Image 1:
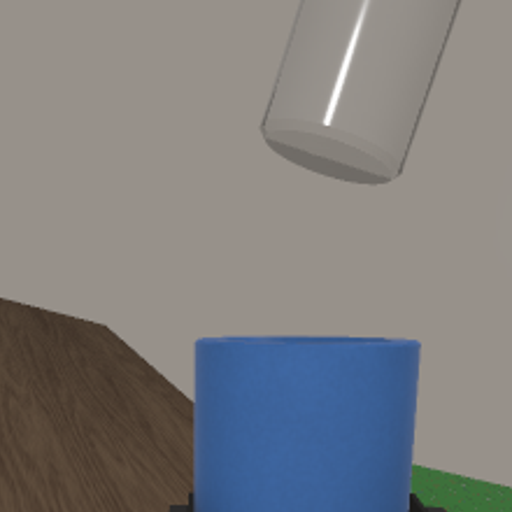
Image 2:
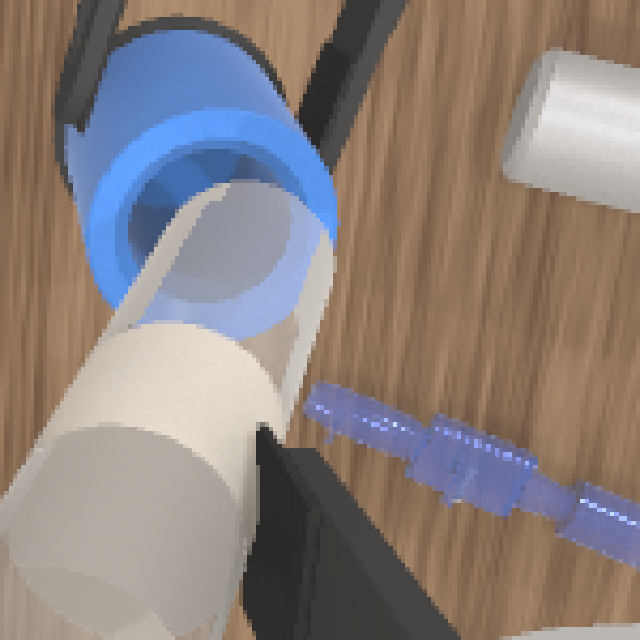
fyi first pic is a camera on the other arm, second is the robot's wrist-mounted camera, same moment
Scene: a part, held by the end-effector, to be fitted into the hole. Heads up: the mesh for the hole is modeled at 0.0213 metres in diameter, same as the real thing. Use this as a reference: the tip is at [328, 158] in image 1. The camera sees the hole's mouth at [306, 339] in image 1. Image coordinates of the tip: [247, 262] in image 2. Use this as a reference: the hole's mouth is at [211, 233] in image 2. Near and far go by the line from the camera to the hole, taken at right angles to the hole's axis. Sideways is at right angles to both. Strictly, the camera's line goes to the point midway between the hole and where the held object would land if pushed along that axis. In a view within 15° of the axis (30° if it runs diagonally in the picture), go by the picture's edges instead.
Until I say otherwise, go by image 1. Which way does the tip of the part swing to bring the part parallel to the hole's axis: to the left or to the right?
right
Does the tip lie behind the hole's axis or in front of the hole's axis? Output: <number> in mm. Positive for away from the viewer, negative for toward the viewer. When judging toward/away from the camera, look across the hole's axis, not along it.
-5
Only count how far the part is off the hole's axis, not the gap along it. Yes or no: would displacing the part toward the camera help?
No
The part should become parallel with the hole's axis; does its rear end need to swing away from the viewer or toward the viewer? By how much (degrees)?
toward, 6°
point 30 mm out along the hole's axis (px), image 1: [314, 114]
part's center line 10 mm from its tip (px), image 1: [353, 80]
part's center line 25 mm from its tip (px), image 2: [209, 345]
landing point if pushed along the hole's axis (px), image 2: [216, 193]
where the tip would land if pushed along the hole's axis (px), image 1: [320, 340]
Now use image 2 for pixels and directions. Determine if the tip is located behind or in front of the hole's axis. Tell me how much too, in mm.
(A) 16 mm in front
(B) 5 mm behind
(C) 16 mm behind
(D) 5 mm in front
D
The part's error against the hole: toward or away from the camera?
Toward
